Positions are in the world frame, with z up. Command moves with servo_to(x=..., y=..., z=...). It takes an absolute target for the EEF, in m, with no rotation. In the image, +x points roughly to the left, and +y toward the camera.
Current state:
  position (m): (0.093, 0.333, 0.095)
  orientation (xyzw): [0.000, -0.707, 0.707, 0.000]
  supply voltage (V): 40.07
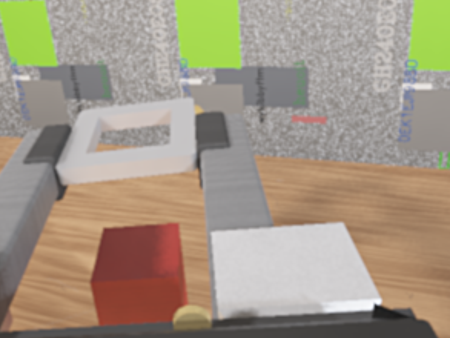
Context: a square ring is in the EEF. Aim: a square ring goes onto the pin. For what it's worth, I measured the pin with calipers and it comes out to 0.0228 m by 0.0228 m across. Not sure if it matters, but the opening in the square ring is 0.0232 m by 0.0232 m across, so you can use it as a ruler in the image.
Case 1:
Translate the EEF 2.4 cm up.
servo_to(x=0.093, y=0.333, z=0.119)
